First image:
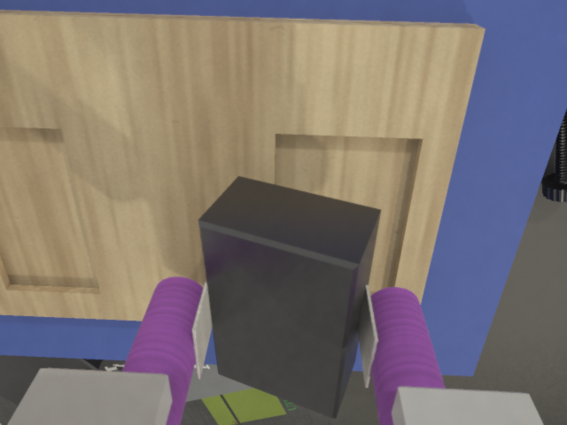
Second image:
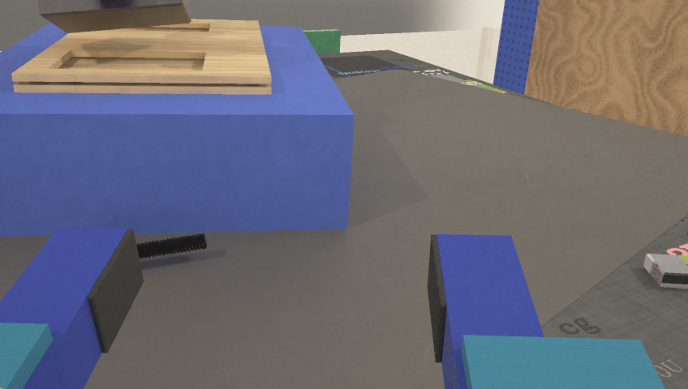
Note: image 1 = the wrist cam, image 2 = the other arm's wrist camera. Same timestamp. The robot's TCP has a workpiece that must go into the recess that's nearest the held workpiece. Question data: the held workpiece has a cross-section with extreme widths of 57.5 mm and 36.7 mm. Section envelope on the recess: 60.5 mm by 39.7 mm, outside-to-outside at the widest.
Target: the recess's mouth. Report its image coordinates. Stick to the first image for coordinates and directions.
(339, 230)
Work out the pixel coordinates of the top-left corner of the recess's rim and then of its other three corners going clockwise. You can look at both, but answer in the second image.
(48, 68), (70, 49), (206, 52), (202, 70)
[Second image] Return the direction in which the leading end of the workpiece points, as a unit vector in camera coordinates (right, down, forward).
[0.11, 0.99, 0.06]
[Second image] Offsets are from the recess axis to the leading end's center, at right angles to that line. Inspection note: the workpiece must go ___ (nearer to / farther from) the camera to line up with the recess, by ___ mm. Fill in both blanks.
Nearer to, 11.3 mm
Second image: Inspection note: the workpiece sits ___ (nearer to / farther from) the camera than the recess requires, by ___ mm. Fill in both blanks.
Farther from, 11.3 mm
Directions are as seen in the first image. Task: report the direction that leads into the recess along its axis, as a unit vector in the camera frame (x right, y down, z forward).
[0.04, -0.51, 0.86]
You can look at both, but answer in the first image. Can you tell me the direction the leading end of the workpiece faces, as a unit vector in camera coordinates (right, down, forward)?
[0.38, -0.55, 0.74]
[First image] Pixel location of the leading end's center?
(303, 274)
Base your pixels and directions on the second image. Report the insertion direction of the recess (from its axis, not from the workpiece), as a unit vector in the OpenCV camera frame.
[-0.05, 0.92, 0.39]
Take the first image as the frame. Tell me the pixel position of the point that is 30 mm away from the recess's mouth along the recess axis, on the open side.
(347, 296)
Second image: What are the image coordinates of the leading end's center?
(121, 20)
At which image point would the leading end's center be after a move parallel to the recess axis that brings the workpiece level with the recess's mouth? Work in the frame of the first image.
(303, 243)
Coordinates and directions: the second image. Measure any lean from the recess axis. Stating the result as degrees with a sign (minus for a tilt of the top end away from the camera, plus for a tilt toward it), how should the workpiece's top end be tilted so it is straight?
+21°
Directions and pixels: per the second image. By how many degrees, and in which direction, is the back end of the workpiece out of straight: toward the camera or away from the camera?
21°, away from the camera
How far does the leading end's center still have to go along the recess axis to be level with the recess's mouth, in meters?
0.0152 m
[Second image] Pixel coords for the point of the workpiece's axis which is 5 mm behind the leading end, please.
(119, 8)
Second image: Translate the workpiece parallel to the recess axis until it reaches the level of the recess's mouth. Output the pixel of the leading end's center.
(124, 54)
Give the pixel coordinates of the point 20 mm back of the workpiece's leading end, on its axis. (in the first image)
(275, 327)
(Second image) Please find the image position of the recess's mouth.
(133, 59)
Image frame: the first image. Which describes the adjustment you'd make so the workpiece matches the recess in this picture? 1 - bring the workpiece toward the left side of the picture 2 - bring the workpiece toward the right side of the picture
2
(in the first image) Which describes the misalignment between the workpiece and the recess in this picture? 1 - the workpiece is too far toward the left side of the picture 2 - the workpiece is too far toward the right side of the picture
1
